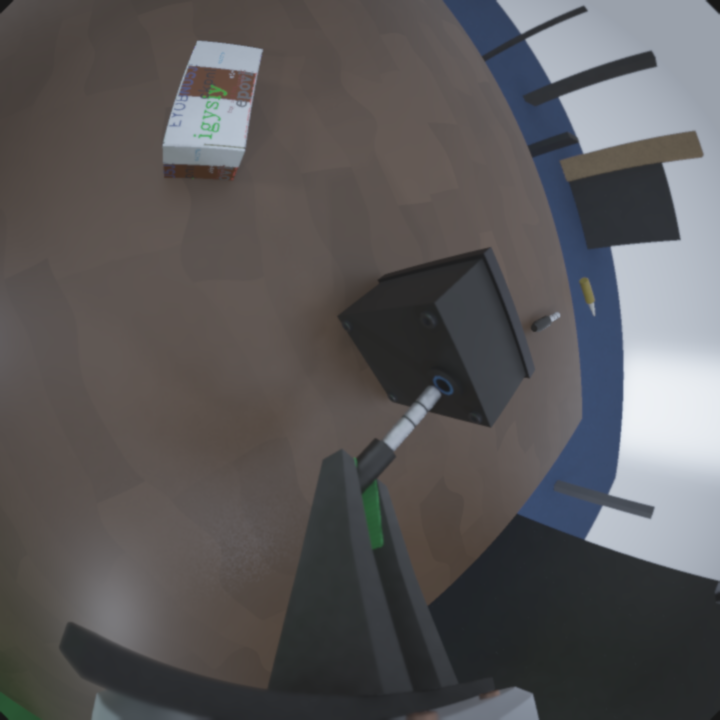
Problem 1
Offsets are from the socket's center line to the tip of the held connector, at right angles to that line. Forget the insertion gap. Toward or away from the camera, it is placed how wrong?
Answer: Too far away from the camera
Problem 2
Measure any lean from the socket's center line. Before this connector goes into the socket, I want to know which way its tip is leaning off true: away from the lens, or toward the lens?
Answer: Toward the lens
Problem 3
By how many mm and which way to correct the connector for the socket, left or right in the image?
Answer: 1.0 mm right
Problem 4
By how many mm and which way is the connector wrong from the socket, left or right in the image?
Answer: 1.0 mm left
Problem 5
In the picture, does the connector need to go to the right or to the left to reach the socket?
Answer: It needs to go to the right.
